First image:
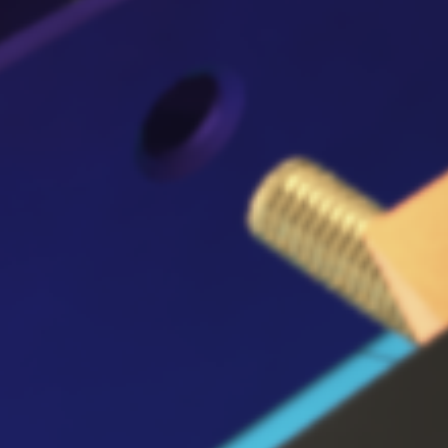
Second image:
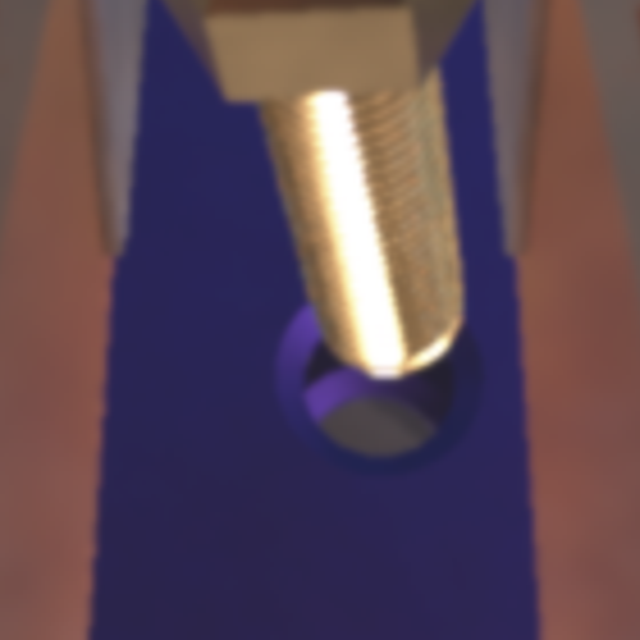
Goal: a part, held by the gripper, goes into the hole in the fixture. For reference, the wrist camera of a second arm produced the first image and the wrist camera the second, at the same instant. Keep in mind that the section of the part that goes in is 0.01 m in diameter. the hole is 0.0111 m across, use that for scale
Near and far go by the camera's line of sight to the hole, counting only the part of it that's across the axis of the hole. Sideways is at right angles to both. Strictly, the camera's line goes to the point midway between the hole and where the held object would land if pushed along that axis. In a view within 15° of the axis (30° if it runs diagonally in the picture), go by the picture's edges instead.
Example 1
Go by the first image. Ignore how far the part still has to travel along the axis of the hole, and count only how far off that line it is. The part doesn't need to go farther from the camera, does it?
Yes, it does.
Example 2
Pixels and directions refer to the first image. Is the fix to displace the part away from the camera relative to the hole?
Yes
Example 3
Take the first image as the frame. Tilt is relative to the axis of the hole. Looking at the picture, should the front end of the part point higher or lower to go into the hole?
higher
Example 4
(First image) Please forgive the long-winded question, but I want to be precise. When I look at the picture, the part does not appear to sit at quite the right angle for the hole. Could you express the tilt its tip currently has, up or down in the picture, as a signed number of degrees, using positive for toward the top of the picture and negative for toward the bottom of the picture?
-5°
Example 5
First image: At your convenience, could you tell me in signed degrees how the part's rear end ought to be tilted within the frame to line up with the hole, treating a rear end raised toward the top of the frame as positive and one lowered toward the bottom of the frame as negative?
-5°
